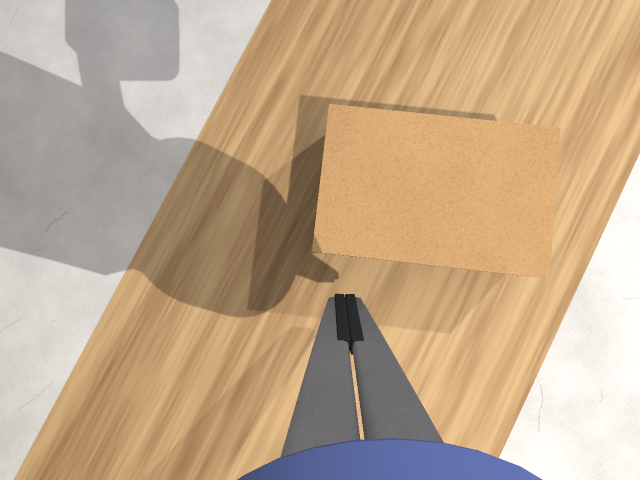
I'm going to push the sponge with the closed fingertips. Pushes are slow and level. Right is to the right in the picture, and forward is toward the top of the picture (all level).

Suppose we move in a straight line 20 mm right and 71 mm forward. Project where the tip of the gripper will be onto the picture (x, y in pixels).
(382, 157)

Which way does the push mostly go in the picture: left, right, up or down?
up

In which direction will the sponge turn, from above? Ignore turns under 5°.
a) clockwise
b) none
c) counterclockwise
a

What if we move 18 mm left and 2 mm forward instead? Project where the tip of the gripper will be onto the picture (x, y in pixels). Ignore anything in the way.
(307, 294)

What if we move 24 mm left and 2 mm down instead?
(295, 299)

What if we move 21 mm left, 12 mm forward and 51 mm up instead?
(289, 288)

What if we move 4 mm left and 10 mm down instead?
(334, 296)

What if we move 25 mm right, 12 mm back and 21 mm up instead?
(408, 337)
